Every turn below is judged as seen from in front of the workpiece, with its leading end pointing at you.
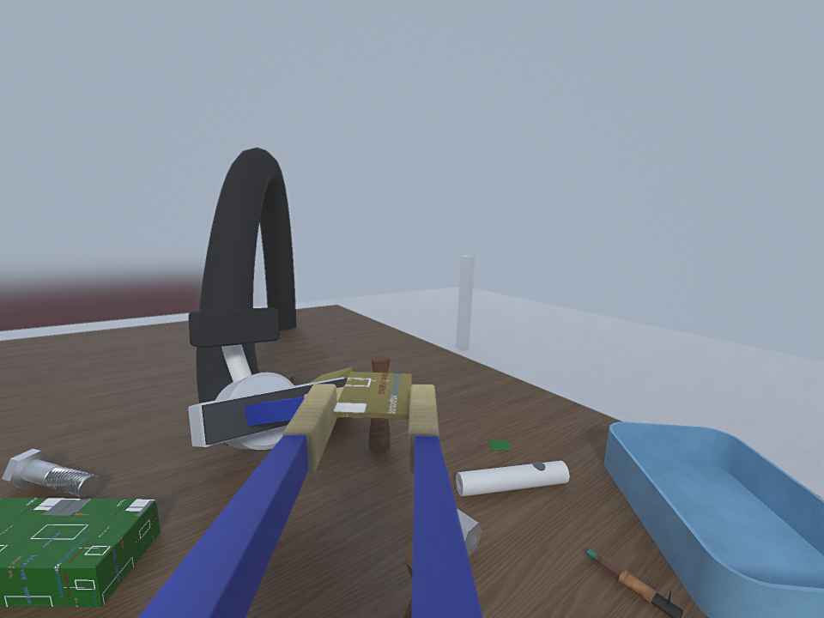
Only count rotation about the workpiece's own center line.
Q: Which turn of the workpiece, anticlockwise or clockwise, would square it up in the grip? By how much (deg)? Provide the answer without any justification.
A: 2.0° clockwise
